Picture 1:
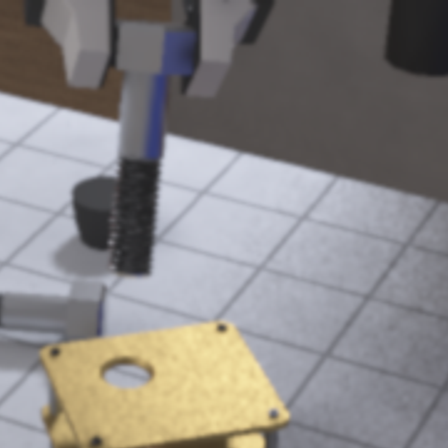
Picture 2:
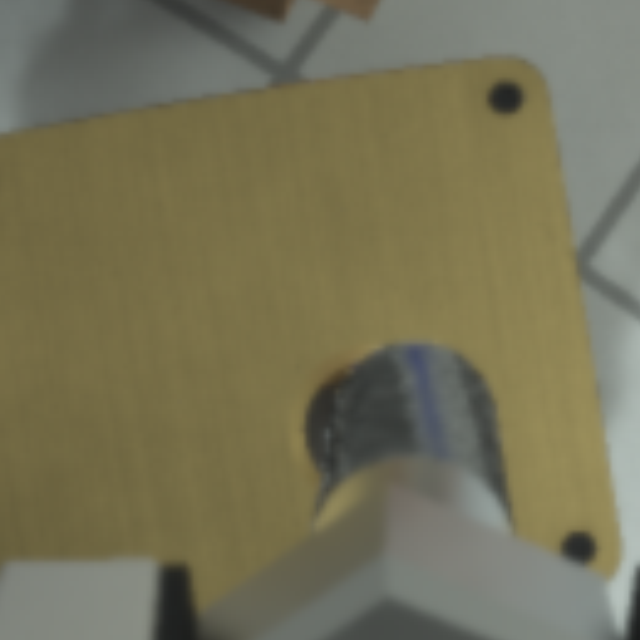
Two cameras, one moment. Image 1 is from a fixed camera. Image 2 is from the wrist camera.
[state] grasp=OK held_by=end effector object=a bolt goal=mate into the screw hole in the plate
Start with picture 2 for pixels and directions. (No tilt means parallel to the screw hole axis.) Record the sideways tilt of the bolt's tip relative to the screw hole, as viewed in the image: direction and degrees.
Right, 6°

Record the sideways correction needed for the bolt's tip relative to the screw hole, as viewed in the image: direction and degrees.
Left, 6°

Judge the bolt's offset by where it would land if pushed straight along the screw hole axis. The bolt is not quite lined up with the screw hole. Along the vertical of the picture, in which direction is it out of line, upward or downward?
Downward

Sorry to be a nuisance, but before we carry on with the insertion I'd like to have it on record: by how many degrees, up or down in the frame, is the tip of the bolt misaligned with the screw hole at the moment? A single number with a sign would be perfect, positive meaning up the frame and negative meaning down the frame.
+19°

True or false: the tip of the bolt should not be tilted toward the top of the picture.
True
